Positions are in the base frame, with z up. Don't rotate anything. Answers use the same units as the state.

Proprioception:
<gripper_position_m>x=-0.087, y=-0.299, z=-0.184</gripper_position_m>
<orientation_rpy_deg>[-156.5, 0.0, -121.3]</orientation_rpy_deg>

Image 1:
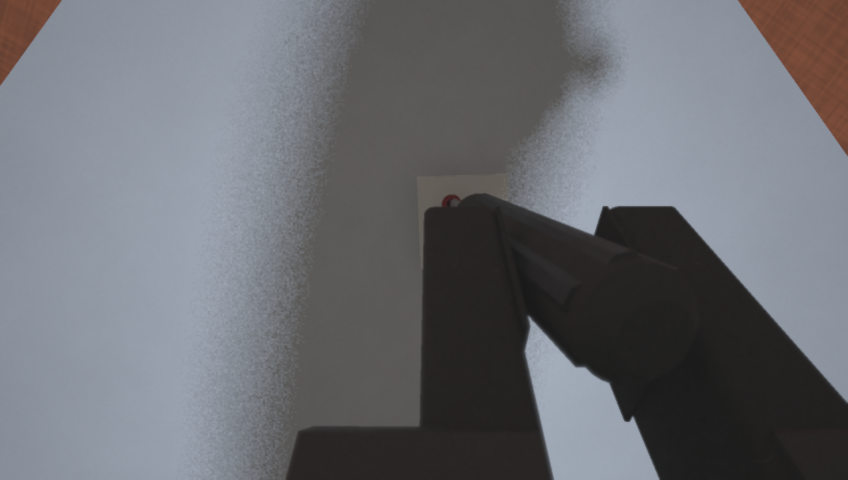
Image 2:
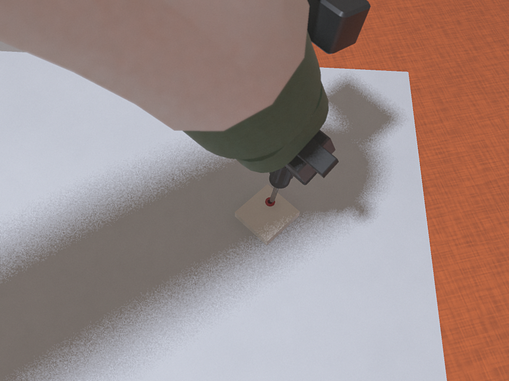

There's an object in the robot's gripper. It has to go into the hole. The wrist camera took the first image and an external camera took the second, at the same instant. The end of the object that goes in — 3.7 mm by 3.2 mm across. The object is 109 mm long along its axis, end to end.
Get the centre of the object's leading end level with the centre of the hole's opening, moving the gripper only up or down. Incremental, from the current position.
x=0.000, y=0.000, z=-0.002

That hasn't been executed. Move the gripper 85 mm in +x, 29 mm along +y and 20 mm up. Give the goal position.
x=-0.002, y=-0.270, z=-0.164
